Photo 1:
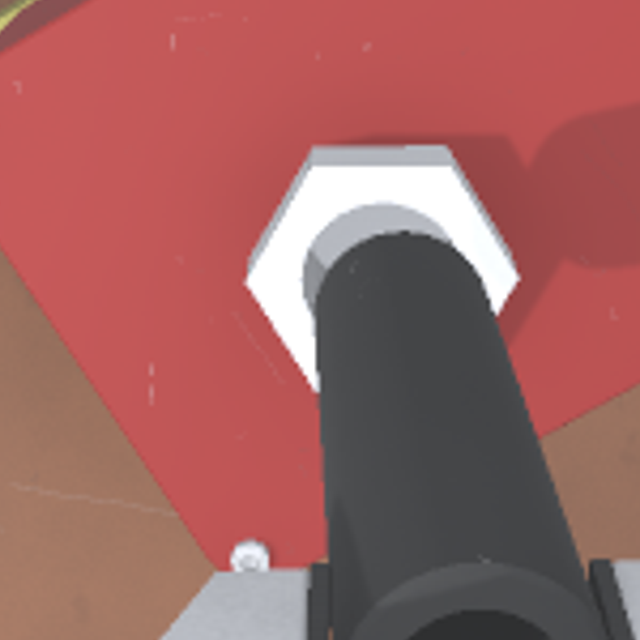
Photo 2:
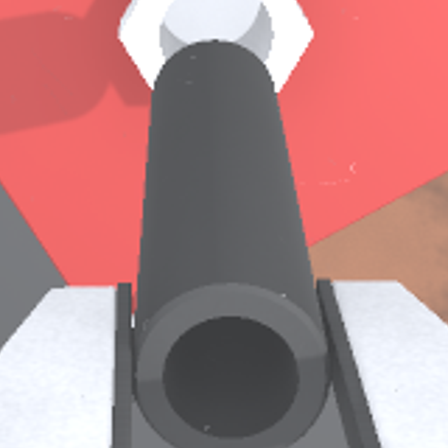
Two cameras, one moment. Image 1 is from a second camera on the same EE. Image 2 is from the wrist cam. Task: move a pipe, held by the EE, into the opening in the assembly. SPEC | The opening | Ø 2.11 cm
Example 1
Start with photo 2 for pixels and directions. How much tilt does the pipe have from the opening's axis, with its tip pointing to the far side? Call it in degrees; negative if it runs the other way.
0

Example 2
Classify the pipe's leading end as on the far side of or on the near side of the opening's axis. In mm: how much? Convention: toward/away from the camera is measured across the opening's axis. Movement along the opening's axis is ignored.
Far side, 3.5 mm

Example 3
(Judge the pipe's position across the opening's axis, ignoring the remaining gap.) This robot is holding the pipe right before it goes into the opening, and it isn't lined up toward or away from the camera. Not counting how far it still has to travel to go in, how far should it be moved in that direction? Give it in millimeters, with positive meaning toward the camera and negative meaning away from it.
+3.5 mm

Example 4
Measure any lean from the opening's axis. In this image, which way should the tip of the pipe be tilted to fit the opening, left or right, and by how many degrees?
Left, 2 degrees

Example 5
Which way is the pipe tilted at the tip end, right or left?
Right

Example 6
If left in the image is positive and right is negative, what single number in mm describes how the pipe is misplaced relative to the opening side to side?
+2.4 mm

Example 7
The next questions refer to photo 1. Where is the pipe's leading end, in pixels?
[401, 316]

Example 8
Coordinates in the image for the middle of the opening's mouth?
[382, 280]

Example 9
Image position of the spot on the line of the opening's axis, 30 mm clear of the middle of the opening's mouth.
[387, 365]

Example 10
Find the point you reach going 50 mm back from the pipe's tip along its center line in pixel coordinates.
[438, 499]

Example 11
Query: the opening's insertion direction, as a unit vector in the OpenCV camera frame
[0.00, -0.22, 0.98]

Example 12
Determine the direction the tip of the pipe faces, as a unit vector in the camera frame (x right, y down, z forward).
[-0.03, -0.21, 0.98]

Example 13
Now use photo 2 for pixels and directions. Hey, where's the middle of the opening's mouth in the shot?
[216, 35]

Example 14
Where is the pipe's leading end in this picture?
[213, 99]

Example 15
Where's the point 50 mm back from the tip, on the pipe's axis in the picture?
[222, 233]

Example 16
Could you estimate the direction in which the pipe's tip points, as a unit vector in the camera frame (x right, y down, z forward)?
[0.03, -0.23, 0.97]

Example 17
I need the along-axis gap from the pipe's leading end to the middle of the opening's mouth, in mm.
24.2 mm

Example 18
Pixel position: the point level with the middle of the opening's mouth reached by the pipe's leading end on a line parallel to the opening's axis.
[206, 55]

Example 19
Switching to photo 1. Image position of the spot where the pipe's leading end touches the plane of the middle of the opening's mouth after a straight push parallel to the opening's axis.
[395, 252]
